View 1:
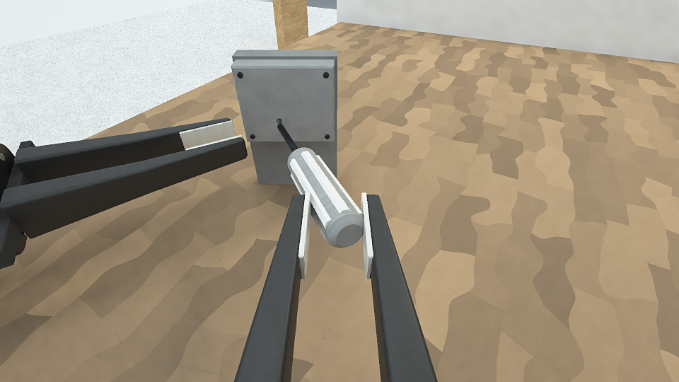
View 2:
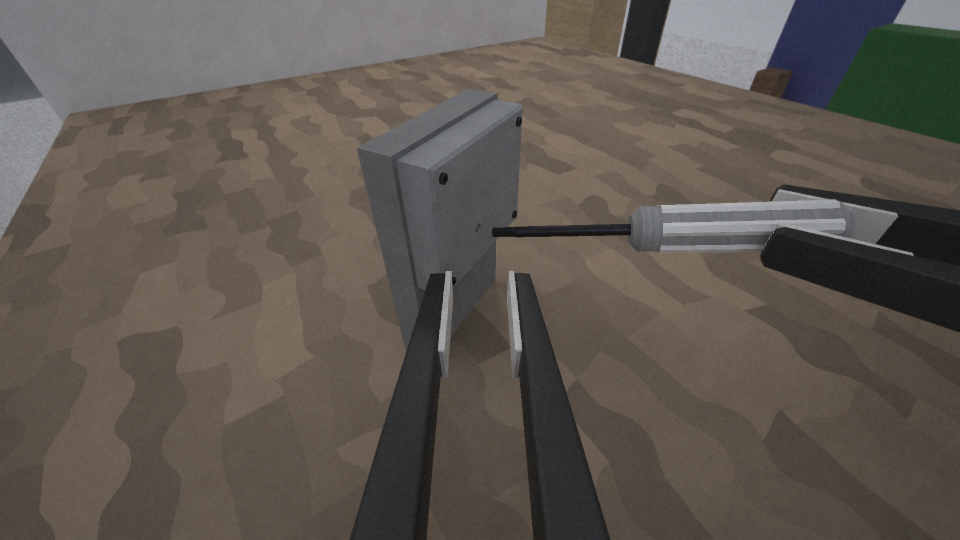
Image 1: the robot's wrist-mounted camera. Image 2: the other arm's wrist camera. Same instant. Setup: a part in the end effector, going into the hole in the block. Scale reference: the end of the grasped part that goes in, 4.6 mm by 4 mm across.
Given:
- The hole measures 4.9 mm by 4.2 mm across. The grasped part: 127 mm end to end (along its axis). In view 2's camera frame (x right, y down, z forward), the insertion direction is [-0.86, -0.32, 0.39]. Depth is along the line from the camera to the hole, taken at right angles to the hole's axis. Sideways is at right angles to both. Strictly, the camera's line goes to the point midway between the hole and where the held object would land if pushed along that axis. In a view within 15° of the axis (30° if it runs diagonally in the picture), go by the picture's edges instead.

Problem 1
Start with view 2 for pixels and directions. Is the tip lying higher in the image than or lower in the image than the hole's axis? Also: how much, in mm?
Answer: Higher, 0.4 mm

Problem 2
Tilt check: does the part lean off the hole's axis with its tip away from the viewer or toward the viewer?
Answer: Toward

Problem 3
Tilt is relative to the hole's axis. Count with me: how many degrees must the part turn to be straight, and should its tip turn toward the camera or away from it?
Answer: 12.6 degrees, away from the camera.

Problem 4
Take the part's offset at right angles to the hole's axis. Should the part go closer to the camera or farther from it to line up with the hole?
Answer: Closer

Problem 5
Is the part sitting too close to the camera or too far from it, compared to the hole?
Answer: Too far

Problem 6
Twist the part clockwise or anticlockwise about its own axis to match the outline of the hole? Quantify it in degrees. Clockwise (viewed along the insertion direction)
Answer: Hard to tell from this view: probably between 30.0° clockwise and 8.0° anticlockwise. A closer look or another angle would help.

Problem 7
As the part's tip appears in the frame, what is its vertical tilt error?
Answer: Tip tilted down

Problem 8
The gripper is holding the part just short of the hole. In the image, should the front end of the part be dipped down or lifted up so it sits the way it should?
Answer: up
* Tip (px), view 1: (280, 126)
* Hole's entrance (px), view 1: (279, 121)
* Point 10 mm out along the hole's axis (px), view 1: (277, 127)
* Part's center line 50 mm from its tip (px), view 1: (298, 155)
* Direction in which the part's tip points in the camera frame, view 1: [-0.36, -0.52, 0.78]
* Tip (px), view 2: (492, 232)
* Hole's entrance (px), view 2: (478, 228)
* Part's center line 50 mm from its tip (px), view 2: (616, 229)
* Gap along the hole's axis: 6.5 mm
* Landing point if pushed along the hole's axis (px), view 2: (479, 228)
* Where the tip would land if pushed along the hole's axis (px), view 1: (281, 121)

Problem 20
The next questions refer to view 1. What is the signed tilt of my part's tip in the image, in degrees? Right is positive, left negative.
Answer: -17.4°

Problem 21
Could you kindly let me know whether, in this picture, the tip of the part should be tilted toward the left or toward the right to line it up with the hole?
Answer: The tip should be tilted toward the right.
